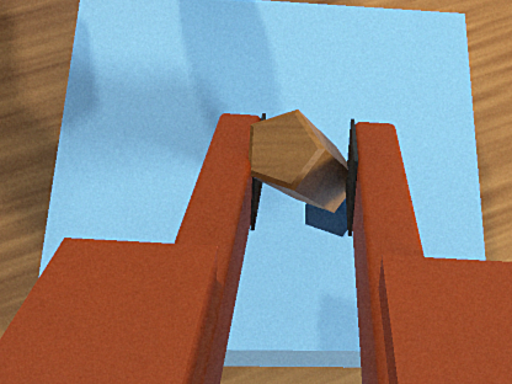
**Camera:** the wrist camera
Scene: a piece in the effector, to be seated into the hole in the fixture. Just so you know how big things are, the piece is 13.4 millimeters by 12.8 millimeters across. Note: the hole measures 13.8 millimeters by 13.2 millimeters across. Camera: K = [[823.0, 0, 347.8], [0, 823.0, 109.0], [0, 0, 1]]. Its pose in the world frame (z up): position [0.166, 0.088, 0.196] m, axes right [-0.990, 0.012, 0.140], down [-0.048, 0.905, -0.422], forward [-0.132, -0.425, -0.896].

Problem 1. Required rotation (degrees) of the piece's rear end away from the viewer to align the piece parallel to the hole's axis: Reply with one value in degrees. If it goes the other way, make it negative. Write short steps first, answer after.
Tip at [325, 179]
30 mm back along its center line: [289, 154]
If it were straight, that would be at [345, 118]
The difference has a component of 47.3 px toward the viewer
At about 5.42 px/mm, that's 47.3 / 5.42 = 8.7 mm
Its rear end leans asin(8.7 / 30) = 17° that way, so its tip points away from the viewer
So: 17

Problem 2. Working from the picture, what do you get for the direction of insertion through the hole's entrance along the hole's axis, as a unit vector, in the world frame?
[0.00, 0.00, -1.00]

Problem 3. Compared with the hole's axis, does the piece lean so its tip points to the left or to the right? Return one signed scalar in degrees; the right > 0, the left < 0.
13

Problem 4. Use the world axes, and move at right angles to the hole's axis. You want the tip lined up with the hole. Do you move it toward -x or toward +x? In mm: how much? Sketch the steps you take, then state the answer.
Move to the right ≈ 3.2 mm, along [-0.95, 0.32, 0.00]
Move away from the viewer ≈ 1.1 mm, along [-0.32, -0.95, 0.00]
x: 3.2 × -0.95 + 1.1 × -0.32 = -3.4 mm
So: -x, 3.4 mm

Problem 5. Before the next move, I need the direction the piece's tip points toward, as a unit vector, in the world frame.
[-0.31, -0.20, -0.93]

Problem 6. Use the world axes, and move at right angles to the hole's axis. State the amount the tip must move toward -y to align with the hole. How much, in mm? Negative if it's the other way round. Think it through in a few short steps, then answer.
Move to the right ≈ 3.2 mm, along [-0.95, 0.32, 0.00]
Move away from the viewer ≈ 1.1 mm, along [-0.32, -0.95, 0.00]
y: 3.2 × 0.32 + 1.1 × -0.95 = 0.0 mm
So: 0.0

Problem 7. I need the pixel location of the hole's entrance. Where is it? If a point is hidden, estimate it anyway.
[332, 205]

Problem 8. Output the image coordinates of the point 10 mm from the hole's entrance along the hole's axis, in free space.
[338, 190]

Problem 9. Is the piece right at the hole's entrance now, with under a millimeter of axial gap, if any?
no

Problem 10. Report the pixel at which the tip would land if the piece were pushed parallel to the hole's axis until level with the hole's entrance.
[317, 205]
